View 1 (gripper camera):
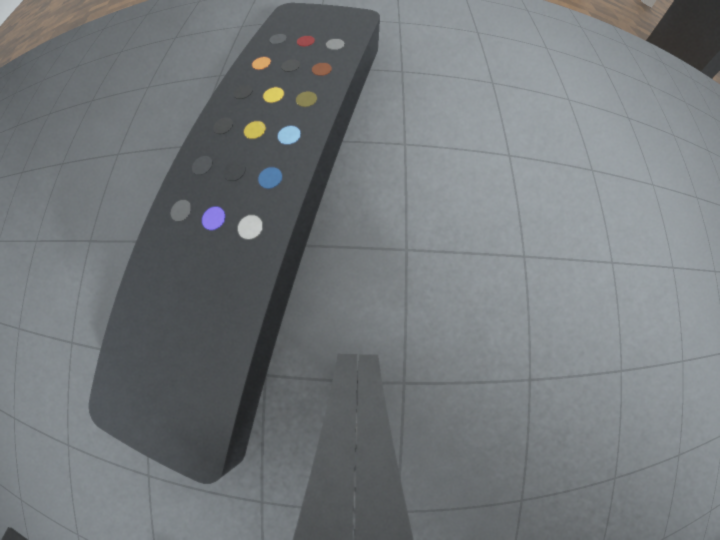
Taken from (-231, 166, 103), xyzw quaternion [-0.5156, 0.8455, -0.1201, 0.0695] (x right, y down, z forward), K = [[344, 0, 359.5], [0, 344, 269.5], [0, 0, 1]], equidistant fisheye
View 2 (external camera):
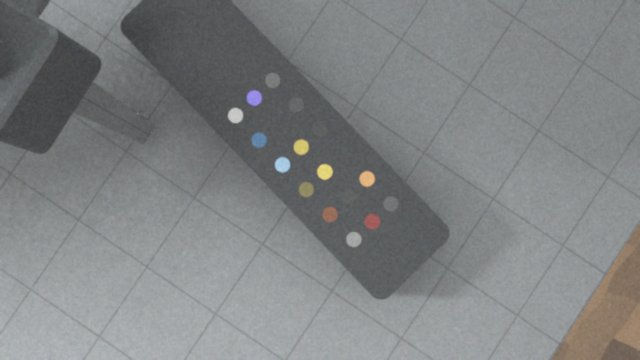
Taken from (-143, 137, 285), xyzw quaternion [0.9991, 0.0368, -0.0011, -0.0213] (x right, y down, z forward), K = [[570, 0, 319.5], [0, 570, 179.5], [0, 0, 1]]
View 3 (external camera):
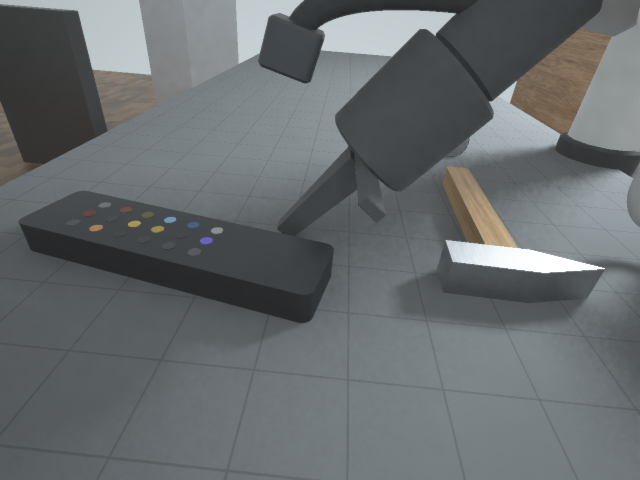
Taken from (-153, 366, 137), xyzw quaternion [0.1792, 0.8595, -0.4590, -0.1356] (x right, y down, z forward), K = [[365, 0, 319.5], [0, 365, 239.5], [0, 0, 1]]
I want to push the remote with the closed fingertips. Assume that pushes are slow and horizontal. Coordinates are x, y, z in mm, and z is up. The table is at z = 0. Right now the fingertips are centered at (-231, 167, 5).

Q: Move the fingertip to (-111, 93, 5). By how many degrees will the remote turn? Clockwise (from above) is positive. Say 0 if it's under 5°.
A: 0

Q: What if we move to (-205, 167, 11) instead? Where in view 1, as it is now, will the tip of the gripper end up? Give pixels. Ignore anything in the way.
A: (314, 283)
